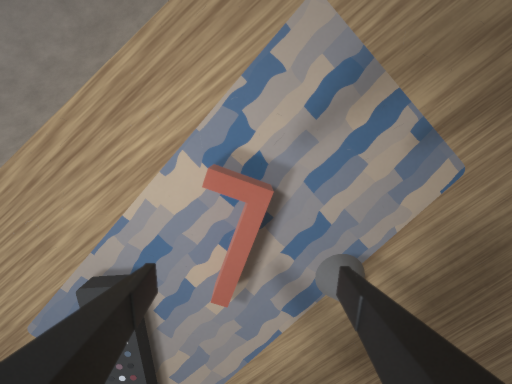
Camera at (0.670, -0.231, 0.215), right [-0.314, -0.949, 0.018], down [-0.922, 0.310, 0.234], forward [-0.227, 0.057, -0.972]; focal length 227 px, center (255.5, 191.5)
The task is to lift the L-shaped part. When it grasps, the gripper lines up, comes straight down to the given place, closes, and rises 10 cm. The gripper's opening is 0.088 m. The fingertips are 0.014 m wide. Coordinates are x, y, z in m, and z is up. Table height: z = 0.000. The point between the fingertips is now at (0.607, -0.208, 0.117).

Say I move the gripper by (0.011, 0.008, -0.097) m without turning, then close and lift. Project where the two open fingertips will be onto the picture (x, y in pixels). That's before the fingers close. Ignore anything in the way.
(187, 204) and (285, 207)

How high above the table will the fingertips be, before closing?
0.019 m

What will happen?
It's held firmly, and lifts cleanly.

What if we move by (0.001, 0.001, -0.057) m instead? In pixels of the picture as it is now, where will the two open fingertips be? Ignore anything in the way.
(187, 230) and (307, 232)

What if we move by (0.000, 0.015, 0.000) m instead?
(128, 286) and (308, 289)

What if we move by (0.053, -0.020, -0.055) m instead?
(185, 151) and (317, 155)

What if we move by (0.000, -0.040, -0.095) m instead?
(243, 199) and (341, 202)
